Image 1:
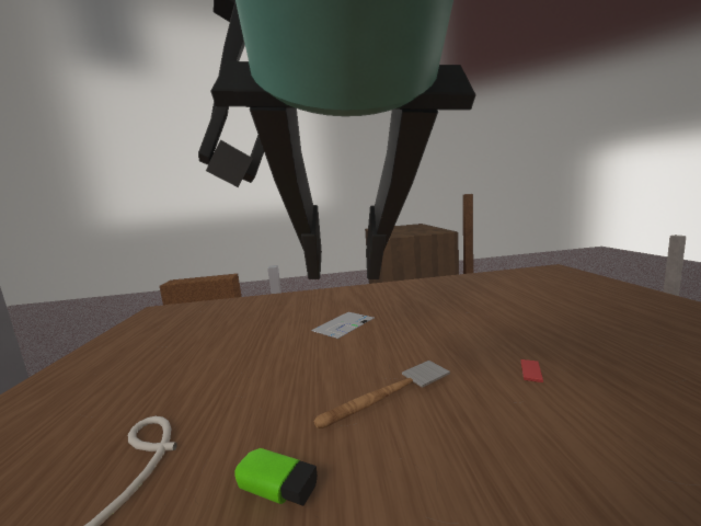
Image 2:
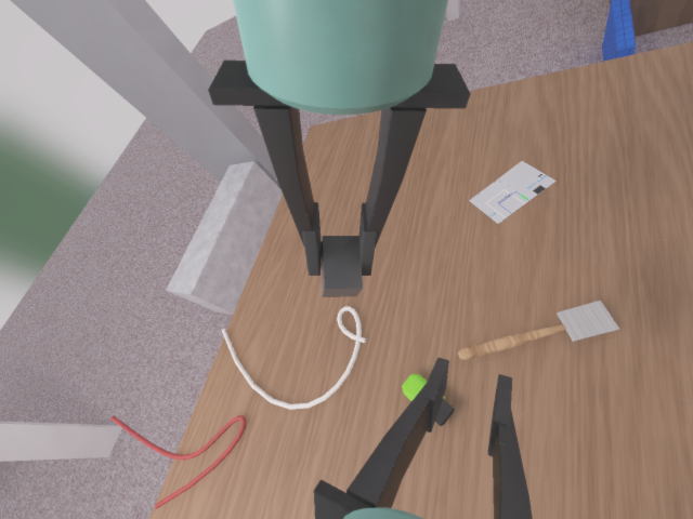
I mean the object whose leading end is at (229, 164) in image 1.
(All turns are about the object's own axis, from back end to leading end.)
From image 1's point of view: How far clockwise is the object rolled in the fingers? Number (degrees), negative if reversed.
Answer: 6
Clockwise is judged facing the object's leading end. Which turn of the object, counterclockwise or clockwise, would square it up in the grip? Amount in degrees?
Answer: 6° counterclockwise
